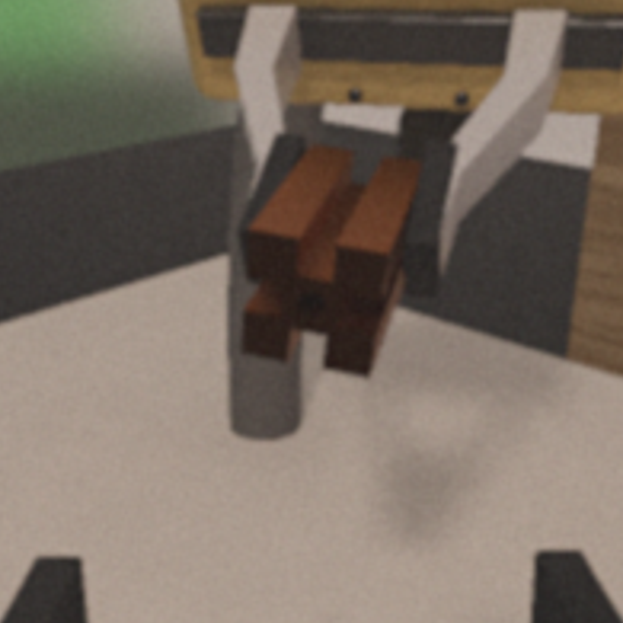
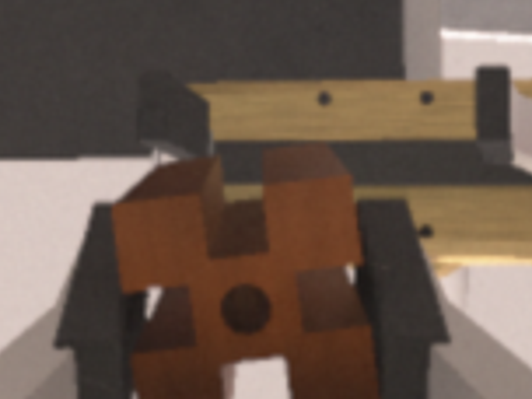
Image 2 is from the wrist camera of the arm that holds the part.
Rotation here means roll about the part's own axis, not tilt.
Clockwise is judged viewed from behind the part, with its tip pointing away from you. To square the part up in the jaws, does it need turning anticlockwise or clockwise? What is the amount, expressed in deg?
clockwise, 7°

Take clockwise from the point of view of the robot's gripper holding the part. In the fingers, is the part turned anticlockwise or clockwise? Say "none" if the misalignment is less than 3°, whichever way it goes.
anticlockwise

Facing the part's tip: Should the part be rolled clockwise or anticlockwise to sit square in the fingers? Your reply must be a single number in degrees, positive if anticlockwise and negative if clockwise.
7

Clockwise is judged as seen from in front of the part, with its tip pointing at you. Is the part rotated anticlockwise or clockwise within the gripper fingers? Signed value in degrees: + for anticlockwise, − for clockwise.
-7
